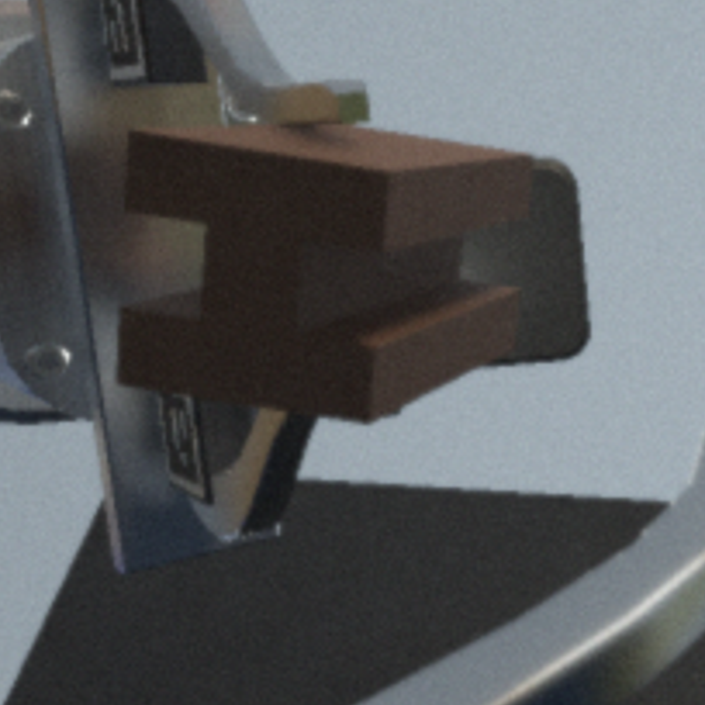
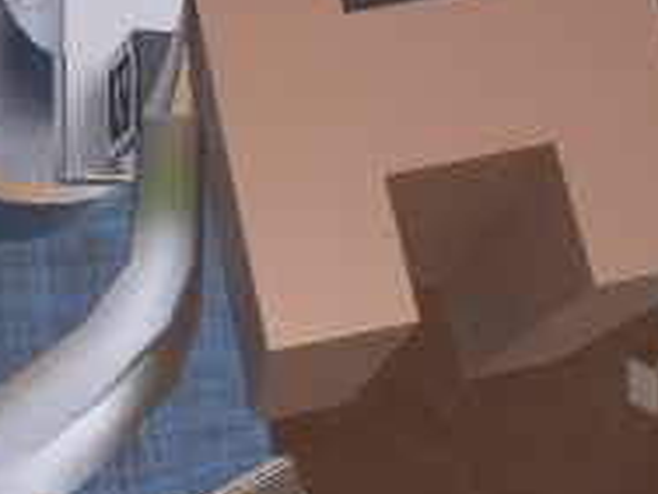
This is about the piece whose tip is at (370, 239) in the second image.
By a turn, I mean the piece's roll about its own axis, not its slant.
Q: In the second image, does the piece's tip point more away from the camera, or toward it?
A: away
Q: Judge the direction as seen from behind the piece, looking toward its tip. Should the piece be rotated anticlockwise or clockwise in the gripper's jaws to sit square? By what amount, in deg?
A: 11° clockwise
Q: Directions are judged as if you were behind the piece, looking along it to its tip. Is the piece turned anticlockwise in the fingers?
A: yes
